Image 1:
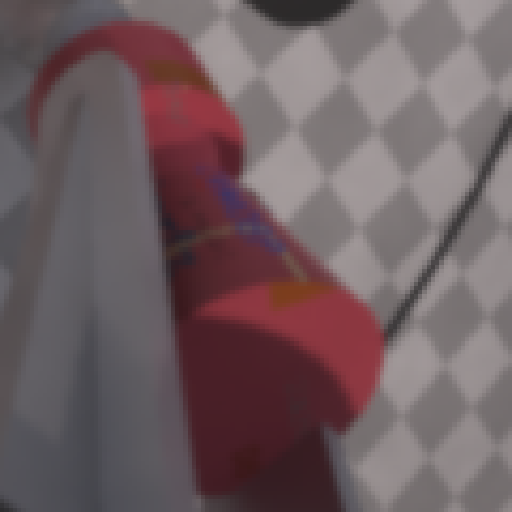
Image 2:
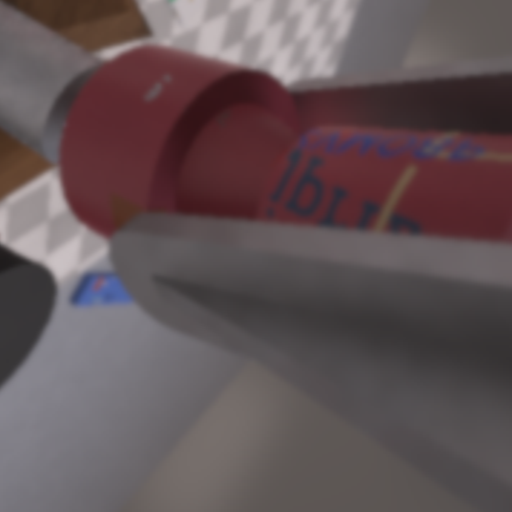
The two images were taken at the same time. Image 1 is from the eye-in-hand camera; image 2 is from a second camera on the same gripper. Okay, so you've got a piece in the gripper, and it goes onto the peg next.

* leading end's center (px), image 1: [116, 99]
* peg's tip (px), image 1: [95, 51]
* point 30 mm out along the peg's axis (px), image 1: [180, 103]
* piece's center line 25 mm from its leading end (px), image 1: [164, 201]
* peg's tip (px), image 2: [93, 121]
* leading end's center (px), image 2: [141, 142]
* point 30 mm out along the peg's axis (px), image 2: [240, 214]
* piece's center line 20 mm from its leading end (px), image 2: [240, 182]
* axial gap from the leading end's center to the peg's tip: 12 mm
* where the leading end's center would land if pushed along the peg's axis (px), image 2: [84, 106]
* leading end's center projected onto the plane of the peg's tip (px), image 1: [85, 78]
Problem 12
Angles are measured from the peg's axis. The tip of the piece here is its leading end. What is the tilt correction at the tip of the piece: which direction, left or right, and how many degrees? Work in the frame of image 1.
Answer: Left, 9°
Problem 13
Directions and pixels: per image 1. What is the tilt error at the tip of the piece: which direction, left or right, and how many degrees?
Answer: Right, 9°
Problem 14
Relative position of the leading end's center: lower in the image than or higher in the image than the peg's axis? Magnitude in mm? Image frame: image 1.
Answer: 5 mm lower
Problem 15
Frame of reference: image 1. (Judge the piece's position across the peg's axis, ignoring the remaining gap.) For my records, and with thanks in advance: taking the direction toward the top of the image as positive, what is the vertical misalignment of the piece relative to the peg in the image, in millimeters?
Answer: -5 mm
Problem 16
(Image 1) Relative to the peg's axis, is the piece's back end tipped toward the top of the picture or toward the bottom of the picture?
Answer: down
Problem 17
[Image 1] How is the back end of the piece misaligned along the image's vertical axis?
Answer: Tilted down
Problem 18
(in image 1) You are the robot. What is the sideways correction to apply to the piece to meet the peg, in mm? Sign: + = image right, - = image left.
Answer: +2 mm
